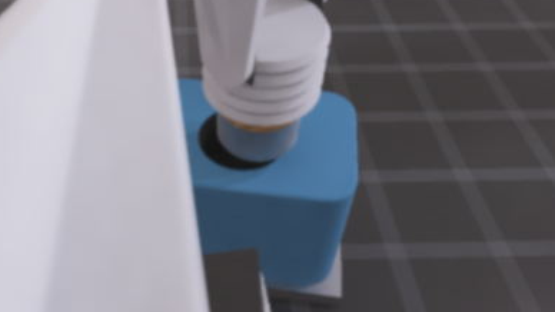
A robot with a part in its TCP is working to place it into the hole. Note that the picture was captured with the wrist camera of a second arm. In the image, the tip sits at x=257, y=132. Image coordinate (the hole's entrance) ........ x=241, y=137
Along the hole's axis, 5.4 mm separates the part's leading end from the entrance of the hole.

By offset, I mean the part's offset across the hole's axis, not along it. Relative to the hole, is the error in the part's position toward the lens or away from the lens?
Toward the lens
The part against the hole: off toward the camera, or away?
toward the camera
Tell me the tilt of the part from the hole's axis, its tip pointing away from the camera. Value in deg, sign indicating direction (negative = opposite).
0
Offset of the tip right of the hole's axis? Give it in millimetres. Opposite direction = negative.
4.7
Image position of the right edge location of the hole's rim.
x=285, y=140
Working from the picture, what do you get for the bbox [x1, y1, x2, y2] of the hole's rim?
[197, 107, 285, 170]
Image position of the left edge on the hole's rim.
x=198, y=134
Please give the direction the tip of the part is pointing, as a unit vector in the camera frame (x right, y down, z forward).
[0.03, 0.67, 0.74]
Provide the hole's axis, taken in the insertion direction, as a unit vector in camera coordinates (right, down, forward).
[0.02, 0.67, 0.74]
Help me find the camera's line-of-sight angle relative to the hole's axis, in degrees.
44
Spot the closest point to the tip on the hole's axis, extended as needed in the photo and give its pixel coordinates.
x=242, y=125
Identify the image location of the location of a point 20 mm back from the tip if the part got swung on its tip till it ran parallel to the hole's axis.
x=261, y=84
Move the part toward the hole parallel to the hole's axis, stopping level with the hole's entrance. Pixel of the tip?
x=255, y=144
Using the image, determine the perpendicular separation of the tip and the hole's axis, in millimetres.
5.4
